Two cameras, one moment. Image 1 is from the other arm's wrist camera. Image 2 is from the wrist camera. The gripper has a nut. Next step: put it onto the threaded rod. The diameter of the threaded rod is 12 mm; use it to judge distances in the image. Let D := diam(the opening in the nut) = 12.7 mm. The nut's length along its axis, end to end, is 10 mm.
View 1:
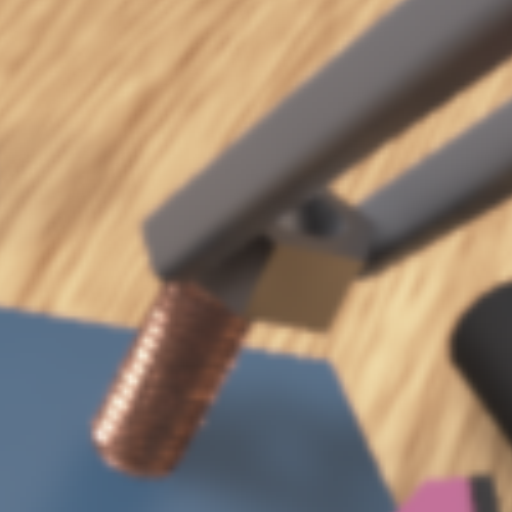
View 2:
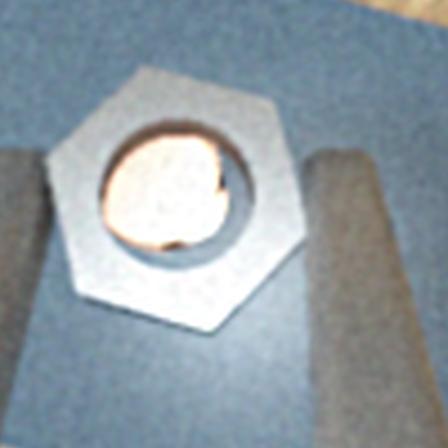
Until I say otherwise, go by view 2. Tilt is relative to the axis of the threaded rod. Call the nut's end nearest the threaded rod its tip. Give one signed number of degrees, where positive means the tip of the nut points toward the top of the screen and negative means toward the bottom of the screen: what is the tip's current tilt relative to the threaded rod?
-5
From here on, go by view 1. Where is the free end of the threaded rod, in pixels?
(224, 273)
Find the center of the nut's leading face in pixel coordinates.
(257, 279)
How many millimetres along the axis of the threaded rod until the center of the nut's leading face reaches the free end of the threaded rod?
1.4 mm
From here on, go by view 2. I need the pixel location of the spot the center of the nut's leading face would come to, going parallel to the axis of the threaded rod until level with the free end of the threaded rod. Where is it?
(179, 211)
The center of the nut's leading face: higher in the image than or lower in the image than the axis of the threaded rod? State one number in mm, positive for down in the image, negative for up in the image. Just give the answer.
2.8
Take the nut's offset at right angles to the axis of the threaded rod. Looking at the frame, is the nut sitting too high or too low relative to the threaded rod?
Too low
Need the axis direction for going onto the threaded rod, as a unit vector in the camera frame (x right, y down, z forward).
[-0.01, 0.14, 0.99]
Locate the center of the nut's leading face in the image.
(178, 210)
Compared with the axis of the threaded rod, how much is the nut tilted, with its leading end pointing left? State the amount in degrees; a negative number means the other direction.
1
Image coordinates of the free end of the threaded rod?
(152, 178)
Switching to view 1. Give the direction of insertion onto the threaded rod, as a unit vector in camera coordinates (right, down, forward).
[-0.45, 0.72, 0.53]
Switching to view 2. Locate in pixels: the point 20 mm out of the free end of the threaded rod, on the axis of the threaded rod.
(139, 165)
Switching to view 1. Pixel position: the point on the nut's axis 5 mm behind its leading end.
(274, 243)
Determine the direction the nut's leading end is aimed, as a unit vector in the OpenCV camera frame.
[-0.42, 0.78, 0.47]
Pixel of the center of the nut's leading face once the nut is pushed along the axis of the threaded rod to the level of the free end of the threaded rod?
(252, 288)
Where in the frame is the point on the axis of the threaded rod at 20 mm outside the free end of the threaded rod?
(299, 133)
